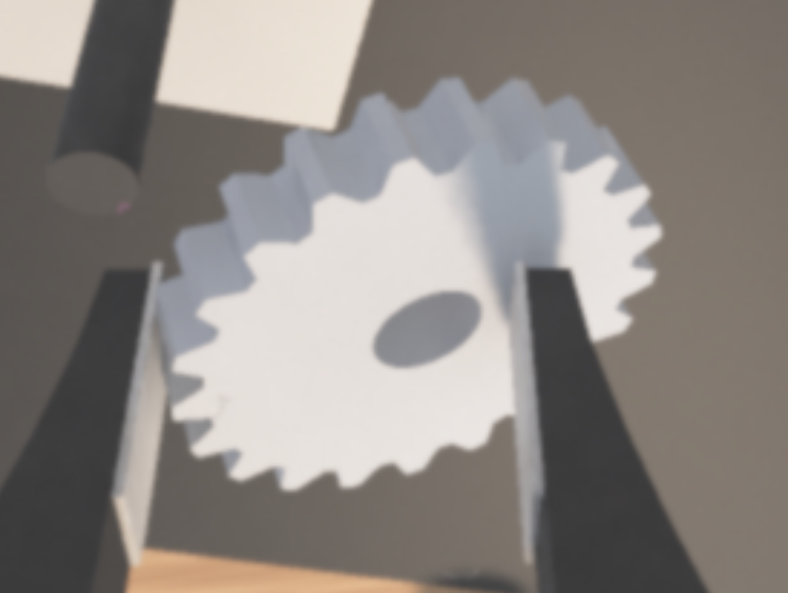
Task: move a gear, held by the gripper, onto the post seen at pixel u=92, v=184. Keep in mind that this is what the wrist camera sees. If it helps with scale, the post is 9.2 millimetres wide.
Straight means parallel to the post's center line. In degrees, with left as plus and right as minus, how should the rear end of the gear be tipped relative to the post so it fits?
+20.1°
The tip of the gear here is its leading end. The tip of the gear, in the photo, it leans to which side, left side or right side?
left
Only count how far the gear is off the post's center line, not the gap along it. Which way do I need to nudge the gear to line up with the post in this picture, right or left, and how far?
Left, 30.4 mm
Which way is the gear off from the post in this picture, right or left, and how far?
Right, 30.4 mm
